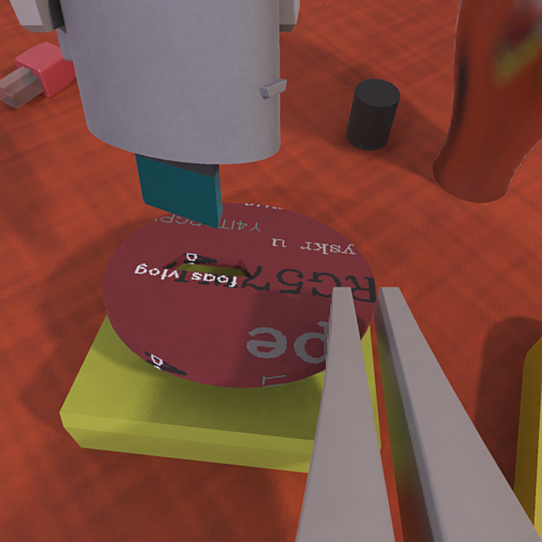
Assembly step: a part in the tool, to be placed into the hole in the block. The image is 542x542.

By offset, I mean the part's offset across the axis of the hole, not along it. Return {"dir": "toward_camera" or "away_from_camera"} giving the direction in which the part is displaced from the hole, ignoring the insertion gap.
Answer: {"dir": "toward_camera"}

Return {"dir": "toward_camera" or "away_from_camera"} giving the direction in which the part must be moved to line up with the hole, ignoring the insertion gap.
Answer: {"dir": "away_from_camera"}

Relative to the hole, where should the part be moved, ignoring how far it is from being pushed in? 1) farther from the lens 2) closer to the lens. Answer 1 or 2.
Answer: 1

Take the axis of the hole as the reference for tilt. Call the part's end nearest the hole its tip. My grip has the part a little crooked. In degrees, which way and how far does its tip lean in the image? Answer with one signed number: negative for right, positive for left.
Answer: -4.6°

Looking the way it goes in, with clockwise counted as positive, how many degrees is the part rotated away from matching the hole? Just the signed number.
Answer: +29.8

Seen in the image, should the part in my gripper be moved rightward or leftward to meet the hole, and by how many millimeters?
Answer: Rightward, 5.1 mm

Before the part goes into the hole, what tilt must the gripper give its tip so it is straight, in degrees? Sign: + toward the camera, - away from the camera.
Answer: -4.3°

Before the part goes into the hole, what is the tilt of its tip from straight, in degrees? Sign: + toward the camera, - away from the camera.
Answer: +4.3°

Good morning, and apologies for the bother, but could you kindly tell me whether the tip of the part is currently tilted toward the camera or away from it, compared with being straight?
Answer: Toward
